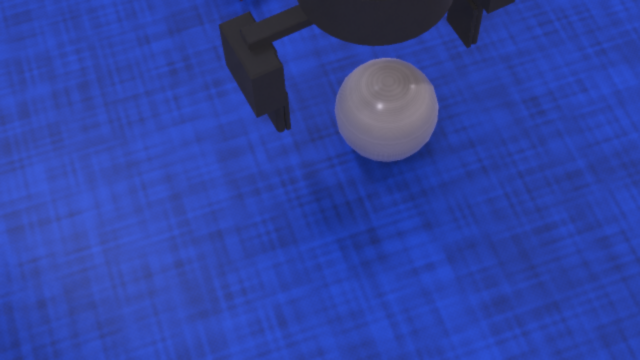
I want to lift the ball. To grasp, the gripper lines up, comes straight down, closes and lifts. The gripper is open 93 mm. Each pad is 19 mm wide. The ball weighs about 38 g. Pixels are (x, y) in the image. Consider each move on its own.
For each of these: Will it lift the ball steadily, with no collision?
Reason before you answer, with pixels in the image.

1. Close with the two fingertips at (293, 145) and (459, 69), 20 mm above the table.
Way in: clear.
The fingers overlap it by 30 mm from their tips.
Width at the pads: 49 mm
Once gripped, the pads press on it head-on.
Weight: about 38 g
Center of mass: (386, 109), 6 mm horizontally from the middle of where it's gripped
The pads can hold that.
Answer: Yes.

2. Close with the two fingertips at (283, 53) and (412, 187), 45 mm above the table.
Way in: clear.
Between the pads: nothing. They close 2 mm short of it.
Answer: No.

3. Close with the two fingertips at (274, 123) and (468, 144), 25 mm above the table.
Way in: clear.
The fingers overlap it by 24 mm from their tips.
Width at the pads: 47 mm
Once gripped, the pads press on it about 20° from head-on.
Weight: about 38 g
Center of mass: (386, 109), 15 mm horizontally from the middle of where it's gripped
The pads can hold that.
Answer: Yes.
